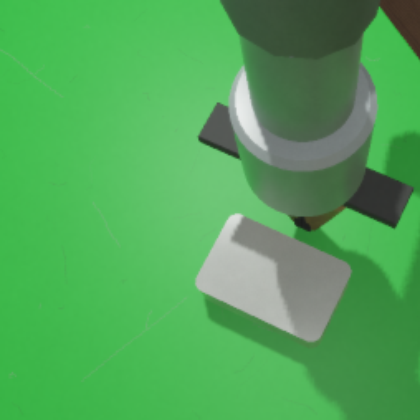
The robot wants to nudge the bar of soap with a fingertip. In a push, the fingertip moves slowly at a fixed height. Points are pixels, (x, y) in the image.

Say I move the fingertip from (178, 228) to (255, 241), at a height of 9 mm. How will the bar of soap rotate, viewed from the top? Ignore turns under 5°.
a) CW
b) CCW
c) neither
a
